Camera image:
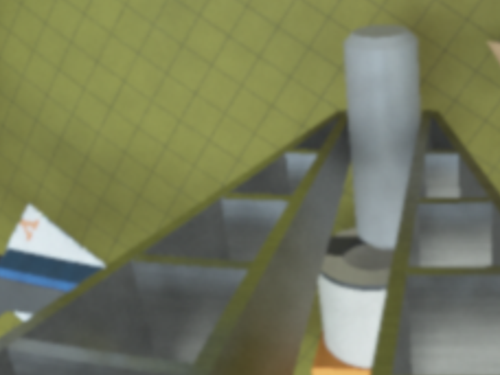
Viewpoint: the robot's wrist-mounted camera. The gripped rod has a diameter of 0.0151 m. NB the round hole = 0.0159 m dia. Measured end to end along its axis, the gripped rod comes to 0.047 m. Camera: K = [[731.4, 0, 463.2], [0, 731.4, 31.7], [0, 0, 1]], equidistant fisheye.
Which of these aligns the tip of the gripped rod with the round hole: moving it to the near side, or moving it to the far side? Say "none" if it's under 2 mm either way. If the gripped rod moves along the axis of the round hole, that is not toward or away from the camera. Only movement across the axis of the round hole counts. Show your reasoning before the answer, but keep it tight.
Tip at (391, 236), round hole at (374, 253)
Gap along the axis ≈ 10.4 mm
Pushed straight in, it lands at (393, 275)
Its miss has a component of 22.6 px to the near side
Scale that way ≈ 2.17 px/mm
Offset = 22.6 / 2.17 = 10.4 mm
So: far side
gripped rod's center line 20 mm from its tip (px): (386, 155)
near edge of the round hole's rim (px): (375, 270)
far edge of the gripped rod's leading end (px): (390, 224)
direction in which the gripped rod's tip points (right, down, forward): [0.01, 0.97, 0.24]
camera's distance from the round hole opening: 18.0 cm
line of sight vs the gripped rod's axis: 60°
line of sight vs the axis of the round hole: 59°
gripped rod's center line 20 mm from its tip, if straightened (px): (387, 155)
